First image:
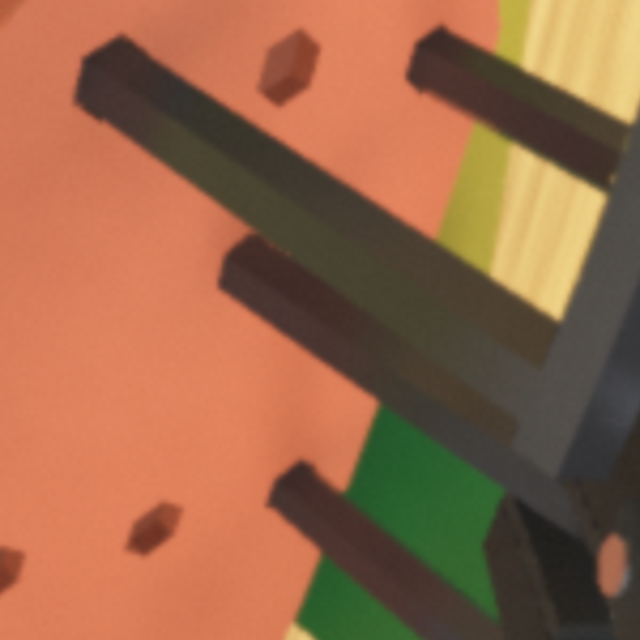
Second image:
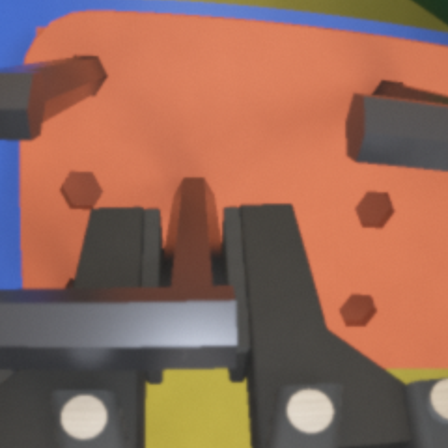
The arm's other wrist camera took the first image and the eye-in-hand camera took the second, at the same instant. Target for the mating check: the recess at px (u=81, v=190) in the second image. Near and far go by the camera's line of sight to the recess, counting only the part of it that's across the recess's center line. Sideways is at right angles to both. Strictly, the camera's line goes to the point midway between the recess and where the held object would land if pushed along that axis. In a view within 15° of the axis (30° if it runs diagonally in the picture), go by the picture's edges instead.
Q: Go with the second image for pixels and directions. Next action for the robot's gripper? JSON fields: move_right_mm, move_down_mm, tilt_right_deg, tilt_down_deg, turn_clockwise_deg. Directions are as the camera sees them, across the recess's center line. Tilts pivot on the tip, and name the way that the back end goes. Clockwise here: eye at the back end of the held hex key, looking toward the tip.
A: {"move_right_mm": -22.9, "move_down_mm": -1.2, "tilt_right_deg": 1, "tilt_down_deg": 3, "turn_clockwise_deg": 5}
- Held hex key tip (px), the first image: (241, 262)
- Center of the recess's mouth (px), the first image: (289, 68)
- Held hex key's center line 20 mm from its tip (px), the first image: (374, 352)
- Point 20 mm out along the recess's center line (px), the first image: (429, 151)
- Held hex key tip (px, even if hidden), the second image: (194, 194)
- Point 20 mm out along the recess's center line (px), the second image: (61, 218)
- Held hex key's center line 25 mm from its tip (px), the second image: (193, 225)
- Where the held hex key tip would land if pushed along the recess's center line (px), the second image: (194, 194)
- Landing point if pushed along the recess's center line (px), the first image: (239, 260)
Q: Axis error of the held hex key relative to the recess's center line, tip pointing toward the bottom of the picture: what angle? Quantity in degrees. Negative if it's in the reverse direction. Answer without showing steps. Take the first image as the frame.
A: 2
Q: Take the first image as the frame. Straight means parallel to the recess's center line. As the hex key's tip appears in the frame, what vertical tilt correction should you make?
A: Tip tilted up
